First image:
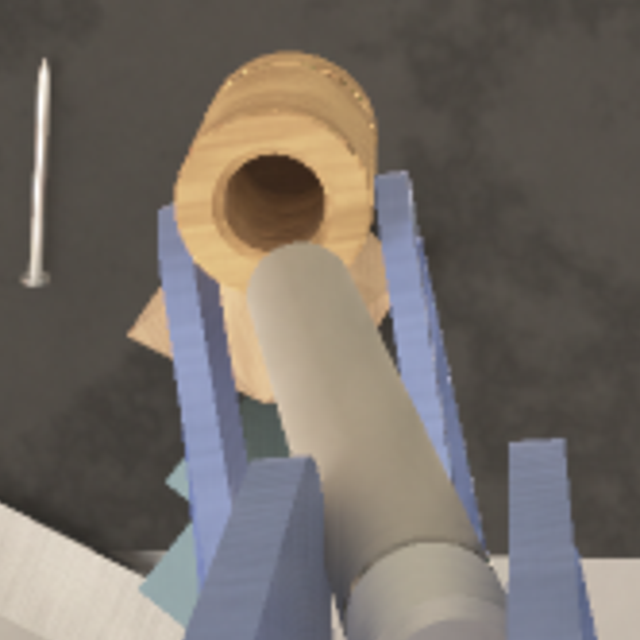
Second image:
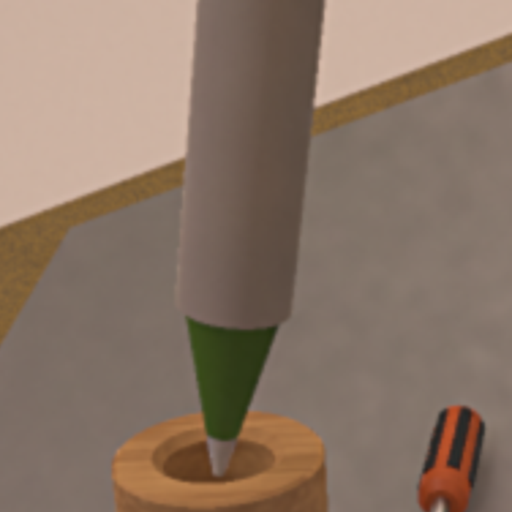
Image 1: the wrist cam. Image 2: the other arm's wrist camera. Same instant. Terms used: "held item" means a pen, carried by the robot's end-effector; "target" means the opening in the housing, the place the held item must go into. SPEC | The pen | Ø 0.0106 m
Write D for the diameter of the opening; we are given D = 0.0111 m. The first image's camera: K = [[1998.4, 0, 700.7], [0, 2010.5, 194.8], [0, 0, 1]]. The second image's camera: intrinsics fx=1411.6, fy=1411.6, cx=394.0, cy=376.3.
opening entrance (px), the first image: [274, 206]
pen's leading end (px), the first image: [283, 250]
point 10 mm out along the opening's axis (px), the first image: [267, 230]
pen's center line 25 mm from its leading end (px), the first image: [309, 315]
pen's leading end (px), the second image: [218, 473]
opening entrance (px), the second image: [218, 452]
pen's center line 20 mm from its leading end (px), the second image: [236, 278]
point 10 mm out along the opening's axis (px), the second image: [210, 360]
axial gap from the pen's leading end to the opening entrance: 0.0002 m
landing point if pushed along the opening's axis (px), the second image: [219, 475]
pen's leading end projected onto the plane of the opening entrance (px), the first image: [283, 249]
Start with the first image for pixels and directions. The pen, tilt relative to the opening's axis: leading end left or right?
left
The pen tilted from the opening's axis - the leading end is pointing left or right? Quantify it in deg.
8 degrees left
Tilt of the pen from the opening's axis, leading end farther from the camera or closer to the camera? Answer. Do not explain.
farther
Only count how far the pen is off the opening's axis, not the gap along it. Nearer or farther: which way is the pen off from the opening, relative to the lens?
Farther
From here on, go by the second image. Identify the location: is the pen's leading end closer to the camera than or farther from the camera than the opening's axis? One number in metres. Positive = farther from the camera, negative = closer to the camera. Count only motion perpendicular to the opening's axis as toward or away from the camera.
-0.0050
